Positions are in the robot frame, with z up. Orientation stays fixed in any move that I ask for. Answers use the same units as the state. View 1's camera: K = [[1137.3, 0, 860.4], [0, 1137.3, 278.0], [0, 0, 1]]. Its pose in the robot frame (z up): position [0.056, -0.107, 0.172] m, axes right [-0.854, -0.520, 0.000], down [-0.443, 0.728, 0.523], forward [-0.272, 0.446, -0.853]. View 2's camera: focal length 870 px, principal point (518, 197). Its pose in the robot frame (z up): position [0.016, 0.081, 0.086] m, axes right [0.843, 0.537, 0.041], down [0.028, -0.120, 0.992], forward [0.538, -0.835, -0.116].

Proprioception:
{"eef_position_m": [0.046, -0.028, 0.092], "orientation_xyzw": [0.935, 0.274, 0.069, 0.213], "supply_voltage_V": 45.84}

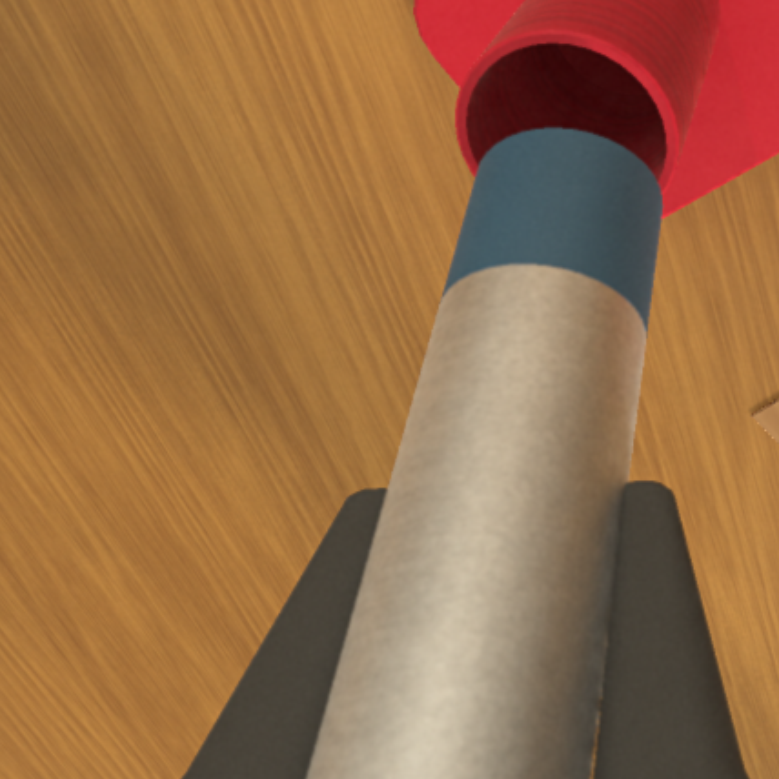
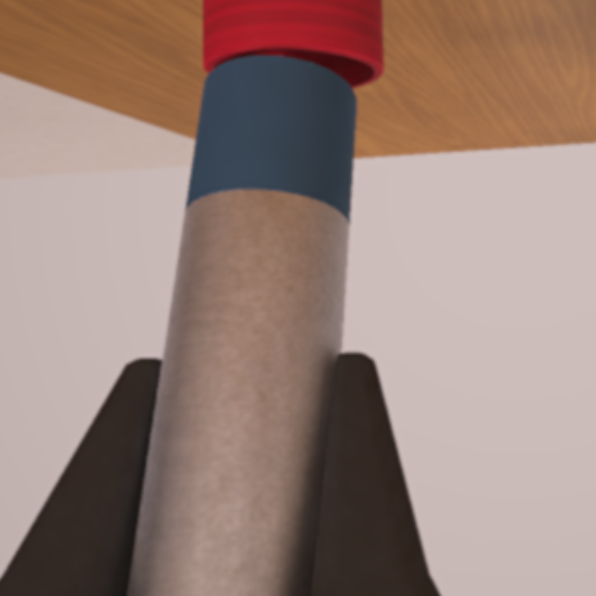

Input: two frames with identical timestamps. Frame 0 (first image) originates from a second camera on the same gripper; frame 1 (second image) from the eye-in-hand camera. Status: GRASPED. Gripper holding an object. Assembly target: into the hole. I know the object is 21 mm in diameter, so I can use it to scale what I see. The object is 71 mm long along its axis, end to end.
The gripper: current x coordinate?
0.046
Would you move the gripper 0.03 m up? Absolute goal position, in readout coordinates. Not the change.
[0.046, -0.028, 0.122]
